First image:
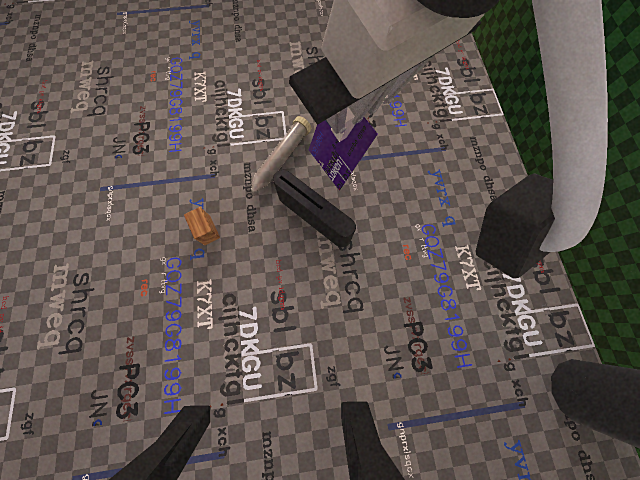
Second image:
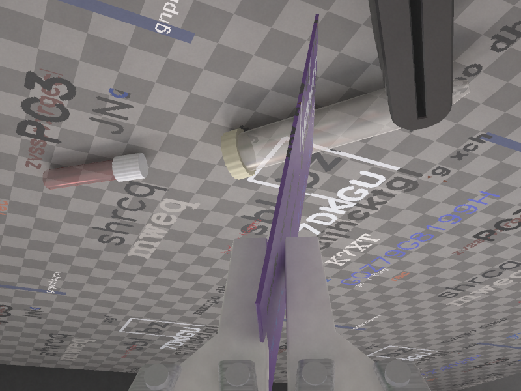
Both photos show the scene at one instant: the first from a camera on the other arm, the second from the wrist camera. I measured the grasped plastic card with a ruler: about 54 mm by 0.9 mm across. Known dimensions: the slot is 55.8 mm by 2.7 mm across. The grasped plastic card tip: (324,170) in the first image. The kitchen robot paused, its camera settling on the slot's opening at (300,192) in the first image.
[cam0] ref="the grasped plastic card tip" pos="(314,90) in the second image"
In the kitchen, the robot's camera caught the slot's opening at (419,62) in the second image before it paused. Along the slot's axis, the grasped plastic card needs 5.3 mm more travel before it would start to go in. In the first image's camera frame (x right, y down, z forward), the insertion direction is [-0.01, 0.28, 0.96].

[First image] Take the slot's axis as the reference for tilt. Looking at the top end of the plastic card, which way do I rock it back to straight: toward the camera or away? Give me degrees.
Toward the camera, 2°
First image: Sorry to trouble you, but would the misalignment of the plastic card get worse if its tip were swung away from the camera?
No
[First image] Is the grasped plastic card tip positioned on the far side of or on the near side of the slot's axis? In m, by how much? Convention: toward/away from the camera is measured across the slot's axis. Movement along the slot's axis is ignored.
0.0216 m to the far side
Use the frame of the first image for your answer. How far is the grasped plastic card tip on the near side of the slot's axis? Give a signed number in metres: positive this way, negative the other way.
-0.0216
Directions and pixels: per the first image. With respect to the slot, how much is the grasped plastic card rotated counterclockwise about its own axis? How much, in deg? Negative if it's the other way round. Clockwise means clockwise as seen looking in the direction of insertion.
-13
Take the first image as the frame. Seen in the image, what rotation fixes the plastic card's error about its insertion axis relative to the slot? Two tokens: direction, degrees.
anticlockwise 13
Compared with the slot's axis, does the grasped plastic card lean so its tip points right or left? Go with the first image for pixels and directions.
Left
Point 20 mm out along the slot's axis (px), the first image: (299,182)
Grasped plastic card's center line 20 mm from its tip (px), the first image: (329,158)
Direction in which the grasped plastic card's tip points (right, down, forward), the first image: [-0.25, 0.30, 0.92]
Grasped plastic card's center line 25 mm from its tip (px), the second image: (302,150)
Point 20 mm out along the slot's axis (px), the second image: (432,113)
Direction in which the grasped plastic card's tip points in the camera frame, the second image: [0.18, -0.79, 0.59]
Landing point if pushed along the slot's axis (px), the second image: (312,77)
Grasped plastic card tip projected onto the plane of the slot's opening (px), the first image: (323,172)
